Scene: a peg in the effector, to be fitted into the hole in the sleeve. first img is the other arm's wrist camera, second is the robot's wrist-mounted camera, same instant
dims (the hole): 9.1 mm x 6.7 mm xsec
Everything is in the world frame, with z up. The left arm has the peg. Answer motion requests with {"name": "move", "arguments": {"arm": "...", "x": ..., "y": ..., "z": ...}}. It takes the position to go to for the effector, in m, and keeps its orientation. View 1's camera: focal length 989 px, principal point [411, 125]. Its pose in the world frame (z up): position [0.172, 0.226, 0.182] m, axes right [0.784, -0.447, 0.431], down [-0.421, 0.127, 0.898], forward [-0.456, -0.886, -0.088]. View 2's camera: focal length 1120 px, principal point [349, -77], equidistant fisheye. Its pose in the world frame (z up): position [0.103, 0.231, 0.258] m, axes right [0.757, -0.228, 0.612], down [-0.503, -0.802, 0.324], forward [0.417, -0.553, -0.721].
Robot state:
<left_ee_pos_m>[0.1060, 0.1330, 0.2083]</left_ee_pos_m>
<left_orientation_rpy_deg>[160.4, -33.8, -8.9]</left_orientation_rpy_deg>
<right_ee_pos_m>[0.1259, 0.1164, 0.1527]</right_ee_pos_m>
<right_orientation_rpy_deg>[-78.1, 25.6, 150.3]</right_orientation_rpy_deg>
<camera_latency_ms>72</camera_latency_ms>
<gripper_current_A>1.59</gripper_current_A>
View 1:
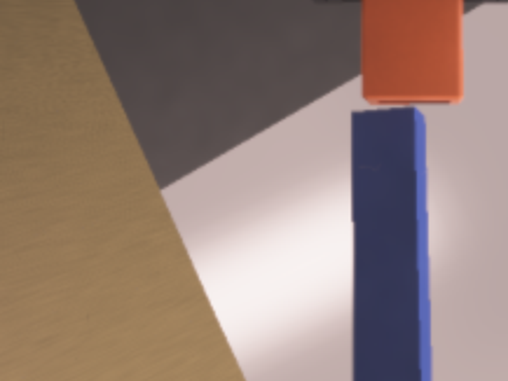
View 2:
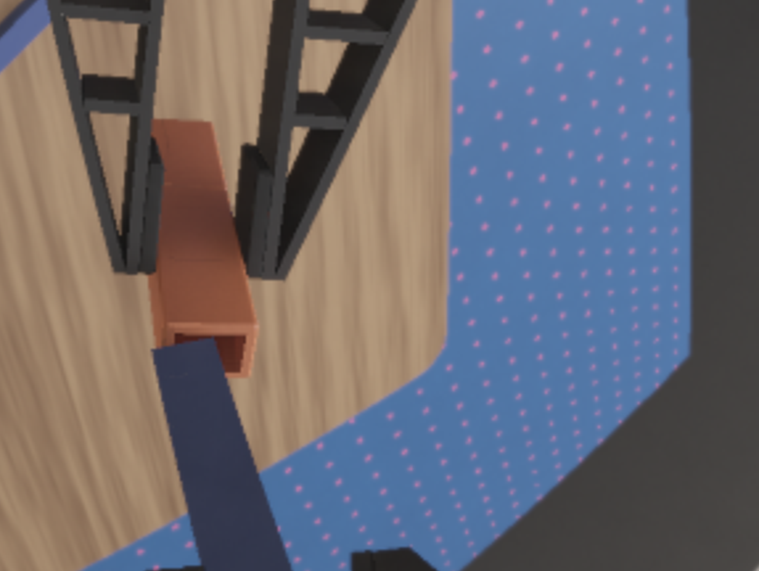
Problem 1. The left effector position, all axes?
[0.1060, 0.1330, 0.2083]
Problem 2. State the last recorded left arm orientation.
[160.4, -33.8, -8.9]
